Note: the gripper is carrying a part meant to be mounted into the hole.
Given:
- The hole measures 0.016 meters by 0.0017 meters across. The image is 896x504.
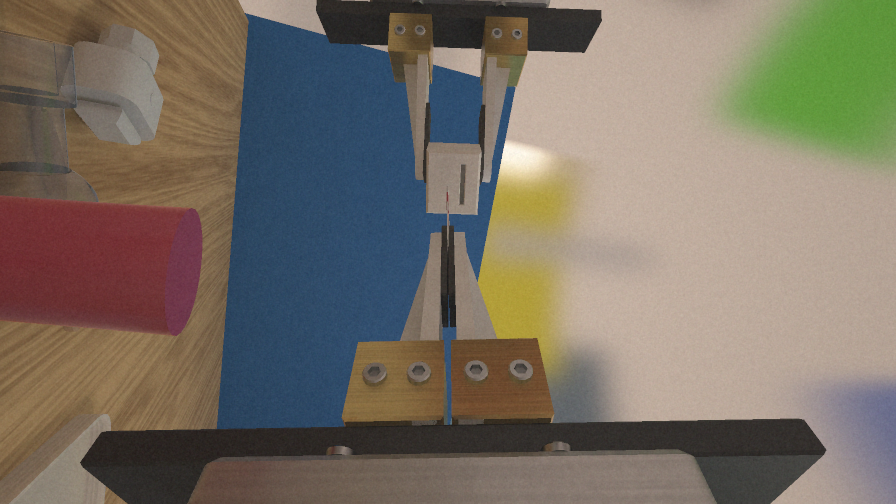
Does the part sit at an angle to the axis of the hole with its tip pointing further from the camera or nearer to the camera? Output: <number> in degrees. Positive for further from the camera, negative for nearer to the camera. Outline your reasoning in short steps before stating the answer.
If it were straight, the part would be seen about 19° from end-on
It's seen about 32° from end-on
Its back end leans 32 - 19 = 13° further from the camera, so its tip points nearer to the camera
=> -13
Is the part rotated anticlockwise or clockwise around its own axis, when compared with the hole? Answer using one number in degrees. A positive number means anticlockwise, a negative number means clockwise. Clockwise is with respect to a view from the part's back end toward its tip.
4
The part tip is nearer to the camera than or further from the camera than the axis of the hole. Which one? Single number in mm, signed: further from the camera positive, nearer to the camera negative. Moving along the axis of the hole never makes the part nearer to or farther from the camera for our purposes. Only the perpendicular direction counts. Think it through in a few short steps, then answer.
Tip at (447, 205), hole at (462, 185)
Gap along the axis ≈ 23.1 mm
Pushed straight in, it lands at (448, 185)
Its miss has a component of 0.6 px further from the camera
Scale that way ≈ 2.49 px/mm
Offset = 0.6 / 2.49 = 0.2 mm
=> 0.2
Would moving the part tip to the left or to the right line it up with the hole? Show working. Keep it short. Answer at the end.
Tip at (447, 205), hole at (462, 185)
Gap along the axis ≈ 23.1 mm
Pushed straight in, it lands at (448, 185)
Its miss has a component of 13.6 px to the left
Scale that way ≈ 2.56 px/mm
Offset = 13.6 / 2.56 = 5.3 mm
=> right
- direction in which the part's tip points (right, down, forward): [0.00, -0.62, 0.79]
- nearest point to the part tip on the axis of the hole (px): (463, 204)
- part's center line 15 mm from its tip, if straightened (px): (447, 221)
